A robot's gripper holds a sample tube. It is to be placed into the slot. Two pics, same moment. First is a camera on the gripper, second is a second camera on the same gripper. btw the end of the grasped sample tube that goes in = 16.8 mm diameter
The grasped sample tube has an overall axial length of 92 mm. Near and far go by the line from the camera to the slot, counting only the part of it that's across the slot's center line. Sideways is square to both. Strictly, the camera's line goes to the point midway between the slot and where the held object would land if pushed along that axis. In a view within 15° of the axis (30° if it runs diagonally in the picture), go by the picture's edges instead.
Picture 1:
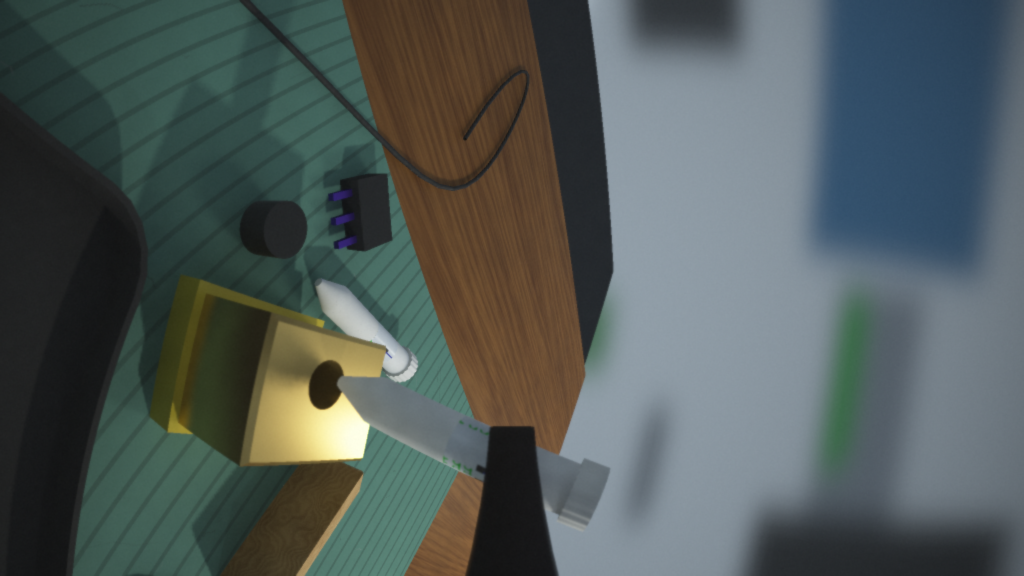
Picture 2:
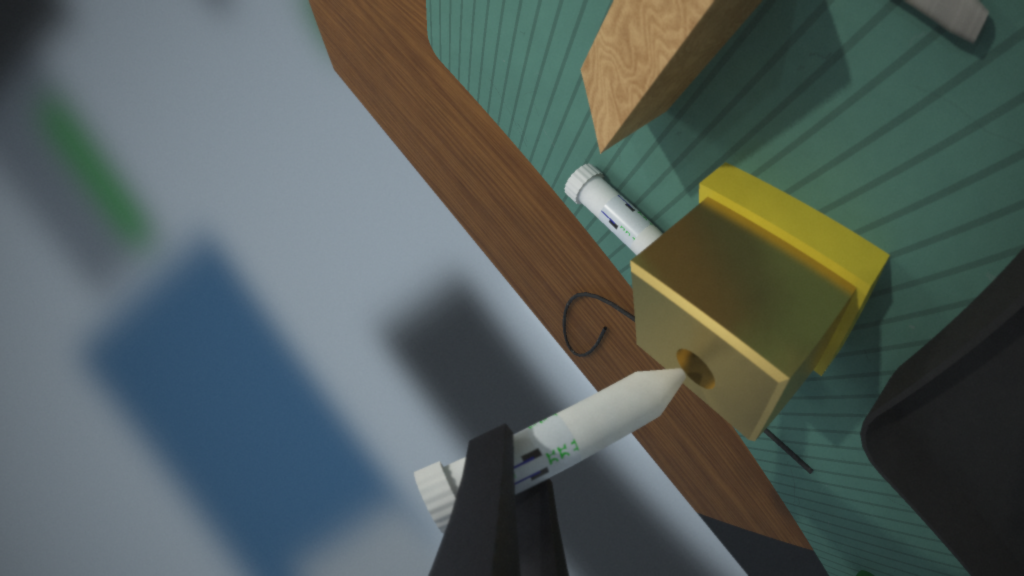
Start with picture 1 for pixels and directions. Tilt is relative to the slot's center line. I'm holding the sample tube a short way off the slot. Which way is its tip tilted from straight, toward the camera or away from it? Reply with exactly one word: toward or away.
toward
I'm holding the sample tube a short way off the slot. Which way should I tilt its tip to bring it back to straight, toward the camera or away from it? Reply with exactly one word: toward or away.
away
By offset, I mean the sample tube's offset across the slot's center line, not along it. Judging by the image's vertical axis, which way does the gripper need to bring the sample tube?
Down
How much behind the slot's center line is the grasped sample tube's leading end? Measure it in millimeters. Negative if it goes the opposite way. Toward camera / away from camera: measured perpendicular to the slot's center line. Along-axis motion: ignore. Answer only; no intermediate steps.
2.7
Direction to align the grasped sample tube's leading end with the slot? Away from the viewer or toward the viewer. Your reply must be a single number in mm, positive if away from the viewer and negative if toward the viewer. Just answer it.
-2.7
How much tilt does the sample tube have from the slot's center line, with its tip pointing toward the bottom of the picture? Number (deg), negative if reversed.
-9
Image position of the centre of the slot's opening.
[326, 385]
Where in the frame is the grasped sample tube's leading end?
[341, 381]
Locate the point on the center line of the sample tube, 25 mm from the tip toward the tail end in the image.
[400, 412]
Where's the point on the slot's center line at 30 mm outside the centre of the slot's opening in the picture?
[395, 408]
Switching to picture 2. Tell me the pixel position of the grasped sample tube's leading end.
[681, 373]
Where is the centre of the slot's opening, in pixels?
[695, 369]
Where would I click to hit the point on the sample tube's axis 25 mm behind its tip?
[622, 408]
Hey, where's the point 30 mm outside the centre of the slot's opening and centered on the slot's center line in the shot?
[631, 429]
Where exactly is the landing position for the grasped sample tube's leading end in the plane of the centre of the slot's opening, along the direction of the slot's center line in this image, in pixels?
[688, 367]
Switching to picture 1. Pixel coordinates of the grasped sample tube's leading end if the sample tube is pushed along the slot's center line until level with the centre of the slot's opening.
[334, 379]
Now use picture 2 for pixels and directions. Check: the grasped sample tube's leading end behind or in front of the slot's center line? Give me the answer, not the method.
Behind
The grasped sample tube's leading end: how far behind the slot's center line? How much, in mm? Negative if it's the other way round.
3.3
